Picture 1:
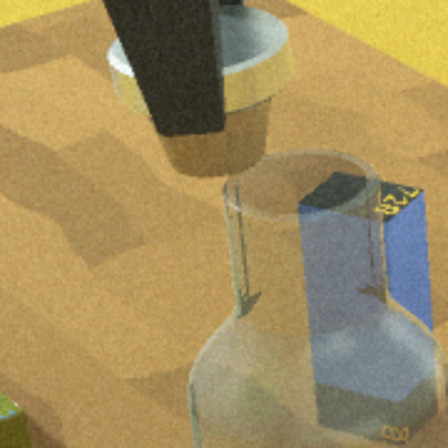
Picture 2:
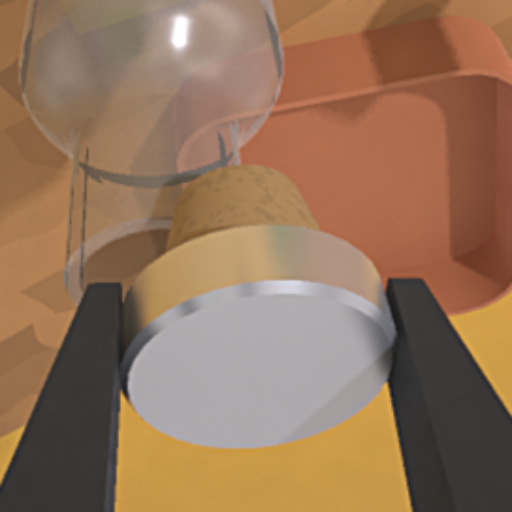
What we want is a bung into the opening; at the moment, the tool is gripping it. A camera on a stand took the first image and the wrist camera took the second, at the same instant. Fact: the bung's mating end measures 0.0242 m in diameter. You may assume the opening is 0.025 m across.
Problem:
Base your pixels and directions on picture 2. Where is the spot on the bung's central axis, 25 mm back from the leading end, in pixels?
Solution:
(261, 376)
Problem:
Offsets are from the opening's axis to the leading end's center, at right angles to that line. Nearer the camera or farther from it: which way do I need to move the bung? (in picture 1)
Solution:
Nearer the camera.
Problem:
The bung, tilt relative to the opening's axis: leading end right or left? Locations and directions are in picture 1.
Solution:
Right
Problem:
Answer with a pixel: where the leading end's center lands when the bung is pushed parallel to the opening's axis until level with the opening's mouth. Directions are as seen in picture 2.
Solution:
(238, 205)
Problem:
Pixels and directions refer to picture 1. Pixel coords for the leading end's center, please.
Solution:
(218, 155)
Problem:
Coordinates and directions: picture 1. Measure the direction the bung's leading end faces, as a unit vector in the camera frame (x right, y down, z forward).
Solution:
[0.05, 0.86, 0.51]
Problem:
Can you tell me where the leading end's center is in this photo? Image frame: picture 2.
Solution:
(238, 208)
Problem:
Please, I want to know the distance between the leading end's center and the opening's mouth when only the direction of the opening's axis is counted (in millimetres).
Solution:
0.6 mm
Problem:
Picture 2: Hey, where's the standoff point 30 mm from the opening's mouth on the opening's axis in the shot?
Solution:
(168, 492)
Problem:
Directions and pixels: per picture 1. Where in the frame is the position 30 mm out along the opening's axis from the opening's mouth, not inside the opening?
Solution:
(287, 39)
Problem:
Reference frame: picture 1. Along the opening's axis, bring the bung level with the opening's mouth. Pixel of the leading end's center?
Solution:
(218, 158)
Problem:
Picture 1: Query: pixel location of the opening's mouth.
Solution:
(301, 183)
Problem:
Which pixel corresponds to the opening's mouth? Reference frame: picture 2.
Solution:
(160, 278)
